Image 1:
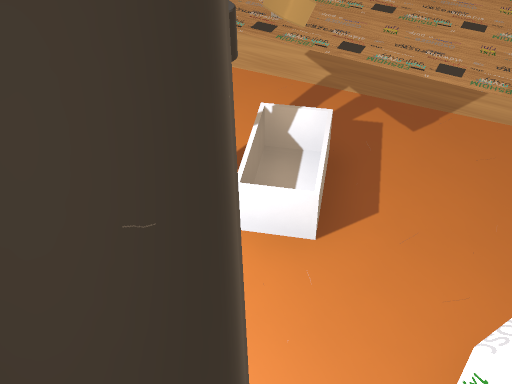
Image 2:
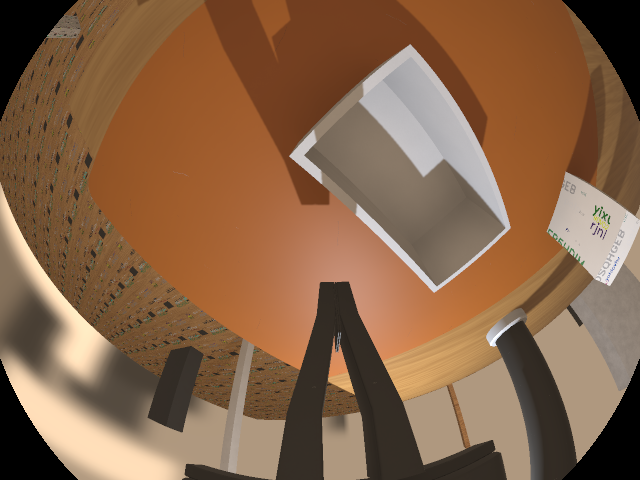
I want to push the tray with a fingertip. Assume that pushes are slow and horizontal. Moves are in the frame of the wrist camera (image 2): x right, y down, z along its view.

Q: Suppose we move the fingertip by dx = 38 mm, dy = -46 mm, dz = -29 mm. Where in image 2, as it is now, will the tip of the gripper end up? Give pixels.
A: (415, 213)

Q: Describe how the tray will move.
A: It slides along with almost no turn.
